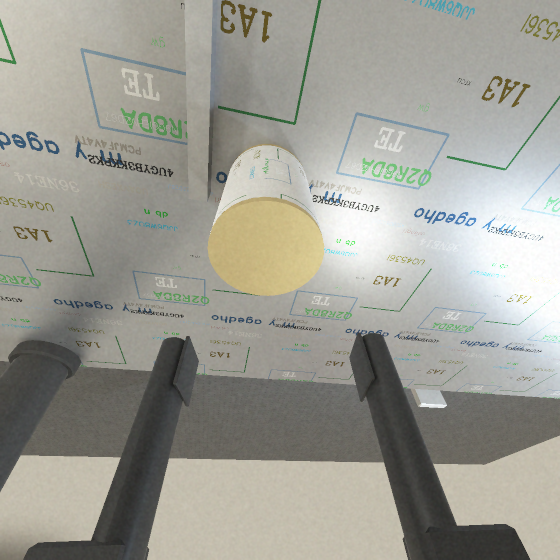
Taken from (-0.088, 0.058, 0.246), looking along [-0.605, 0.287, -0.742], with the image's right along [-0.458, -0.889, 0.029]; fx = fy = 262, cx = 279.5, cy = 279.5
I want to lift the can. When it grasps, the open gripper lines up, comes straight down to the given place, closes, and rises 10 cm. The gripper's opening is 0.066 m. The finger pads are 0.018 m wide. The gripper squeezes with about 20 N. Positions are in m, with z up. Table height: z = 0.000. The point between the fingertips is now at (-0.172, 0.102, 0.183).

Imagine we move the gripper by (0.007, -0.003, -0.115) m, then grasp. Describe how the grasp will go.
A finger hits the can on the way in.

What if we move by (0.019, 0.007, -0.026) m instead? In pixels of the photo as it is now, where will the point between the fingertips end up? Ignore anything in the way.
(239, 282)

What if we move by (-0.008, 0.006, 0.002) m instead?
(271, 365)

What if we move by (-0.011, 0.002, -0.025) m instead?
(281, 316)

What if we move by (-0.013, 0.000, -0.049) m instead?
(284, 286)
